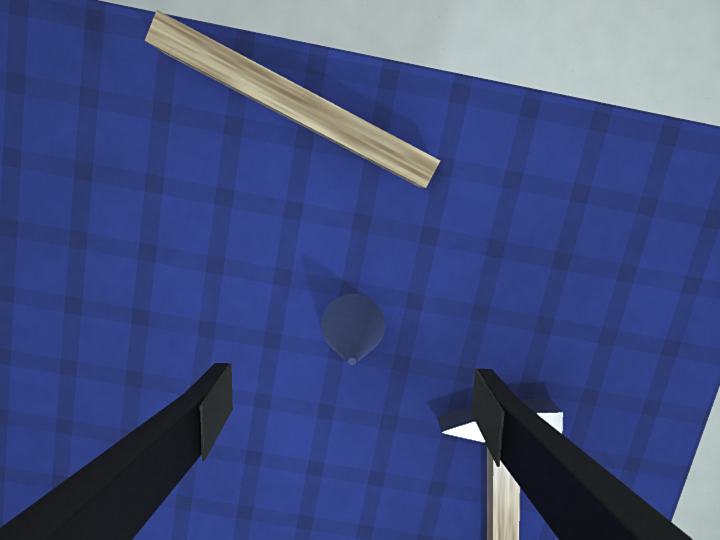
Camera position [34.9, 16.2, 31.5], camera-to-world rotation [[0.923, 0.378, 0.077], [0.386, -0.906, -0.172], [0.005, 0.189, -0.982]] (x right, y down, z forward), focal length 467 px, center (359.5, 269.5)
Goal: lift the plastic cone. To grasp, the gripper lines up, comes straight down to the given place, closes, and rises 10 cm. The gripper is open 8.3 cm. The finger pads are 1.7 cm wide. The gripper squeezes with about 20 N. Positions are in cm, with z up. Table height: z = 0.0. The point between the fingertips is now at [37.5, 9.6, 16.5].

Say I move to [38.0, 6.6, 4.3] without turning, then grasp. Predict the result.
It's held firmly, and lifts cleanly.

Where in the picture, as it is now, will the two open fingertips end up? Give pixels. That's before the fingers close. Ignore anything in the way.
[276, 345] and [412, 348]

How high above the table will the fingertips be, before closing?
4.3 cm

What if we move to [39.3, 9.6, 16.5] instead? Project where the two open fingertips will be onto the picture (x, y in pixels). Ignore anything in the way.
[282, 405] and [521, 410]

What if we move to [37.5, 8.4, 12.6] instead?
[247, 370] and [439, 374]
